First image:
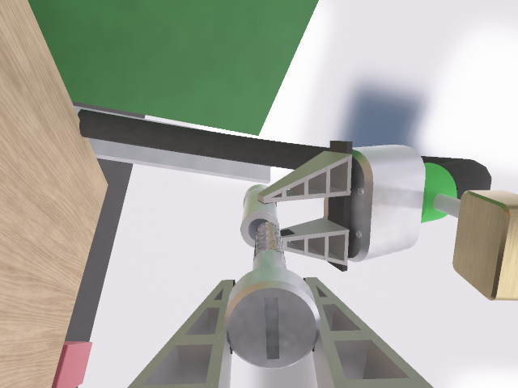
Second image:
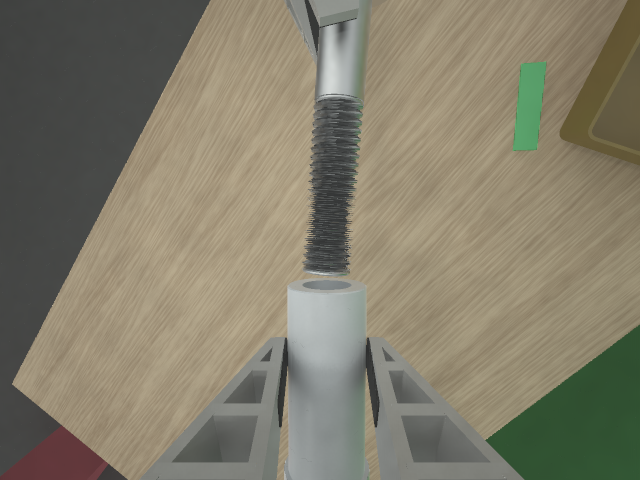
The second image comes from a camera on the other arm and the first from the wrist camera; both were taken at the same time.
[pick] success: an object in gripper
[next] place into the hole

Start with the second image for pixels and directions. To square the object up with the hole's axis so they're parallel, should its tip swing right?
yes
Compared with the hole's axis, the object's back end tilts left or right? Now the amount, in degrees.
right, 4 degrees
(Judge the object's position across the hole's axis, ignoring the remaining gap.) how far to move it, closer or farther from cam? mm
farther, 5 mm
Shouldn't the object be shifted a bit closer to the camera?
No
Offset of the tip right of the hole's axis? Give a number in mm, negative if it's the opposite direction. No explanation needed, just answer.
0
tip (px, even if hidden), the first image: (267, 233)
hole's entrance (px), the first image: (260, 230)
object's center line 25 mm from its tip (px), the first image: (268, 246)
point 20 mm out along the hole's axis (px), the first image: (260, 242)
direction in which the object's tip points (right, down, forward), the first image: [0.02, -0.16, 0.99]
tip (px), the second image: (325, 272)
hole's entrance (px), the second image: (326, 284)
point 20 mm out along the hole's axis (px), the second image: (326, 224)
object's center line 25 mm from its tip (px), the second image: (332, 194)
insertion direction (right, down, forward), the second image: [0.00, 1.00, 0.08]
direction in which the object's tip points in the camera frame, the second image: [-0.07, 1.00, 0.06]
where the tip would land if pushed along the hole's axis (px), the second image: (325, 287)
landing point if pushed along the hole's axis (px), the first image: (267, 230)
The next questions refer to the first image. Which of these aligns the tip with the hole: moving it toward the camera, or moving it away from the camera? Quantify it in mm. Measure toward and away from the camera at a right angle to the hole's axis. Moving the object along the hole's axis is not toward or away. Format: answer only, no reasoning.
0 mm
